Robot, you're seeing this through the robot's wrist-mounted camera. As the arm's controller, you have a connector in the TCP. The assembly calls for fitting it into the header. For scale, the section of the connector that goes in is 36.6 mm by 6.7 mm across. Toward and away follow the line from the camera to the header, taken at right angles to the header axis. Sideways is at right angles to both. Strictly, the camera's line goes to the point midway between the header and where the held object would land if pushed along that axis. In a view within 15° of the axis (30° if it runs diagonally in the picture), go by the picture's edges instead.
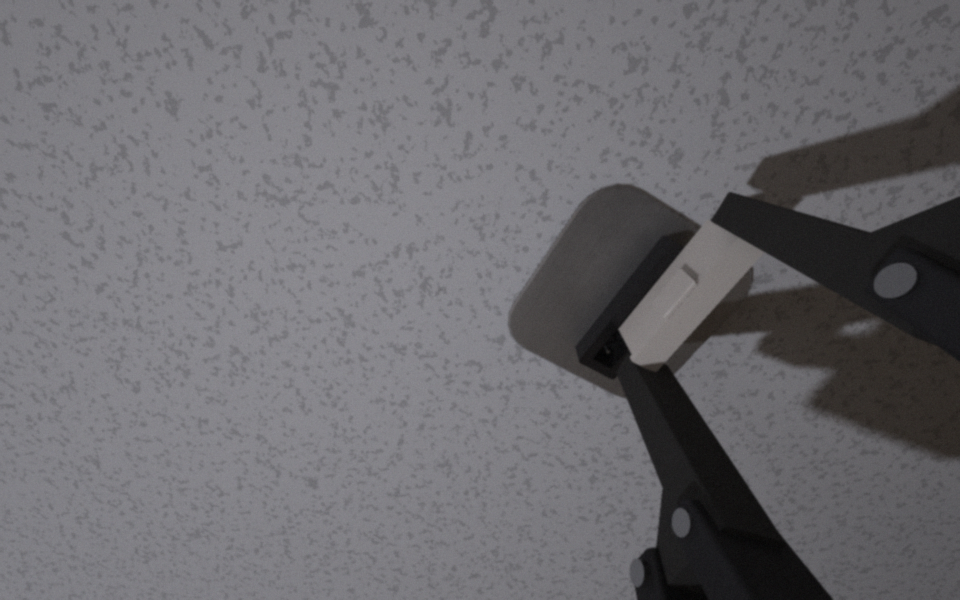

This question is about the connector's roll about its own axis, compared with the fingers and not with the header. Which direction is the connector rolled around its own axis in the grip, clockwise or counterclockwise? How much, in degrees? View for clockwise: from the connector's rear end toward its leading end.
9° clockwise
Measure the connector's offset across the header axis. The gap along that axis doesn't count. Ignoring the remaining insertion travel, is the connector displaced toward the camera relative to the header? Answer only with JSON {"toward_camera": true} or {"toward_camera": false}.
{"toward_camera": true}
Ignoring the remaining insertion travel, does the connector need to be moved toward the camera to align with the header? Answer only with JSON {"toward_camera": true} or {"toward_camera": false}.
{"toward_camera": false}
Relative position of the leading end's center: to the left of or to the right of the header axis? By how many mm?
11.4 mm right
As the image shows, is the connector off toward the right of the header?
Yes
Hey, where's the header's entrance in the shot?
x=641, y=316
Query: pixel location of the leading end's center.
x=669, y=283
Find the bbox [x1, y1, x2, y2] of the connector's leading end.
[618, 218, 727, 339]
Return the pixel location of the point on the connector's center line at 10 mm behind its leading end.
x=684, y=298
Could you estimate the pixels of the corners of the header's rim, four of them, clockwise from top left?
x=675, y=257, x=695, y=270, x=611, y=369, x=592, y=358
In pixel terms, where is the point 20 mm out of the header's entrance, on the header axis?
x=666, y=355
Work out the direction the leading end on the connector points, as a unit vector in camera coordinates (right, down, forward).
[0.04, -0.42, 0.91]
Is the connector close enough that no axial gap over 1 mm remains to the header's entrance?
yes
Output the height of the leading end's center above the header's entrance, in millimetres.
0.3
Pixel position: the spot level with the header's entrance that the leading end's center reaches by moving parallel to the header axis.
x=669, y=282
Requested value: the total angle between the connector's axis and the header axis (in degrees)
0
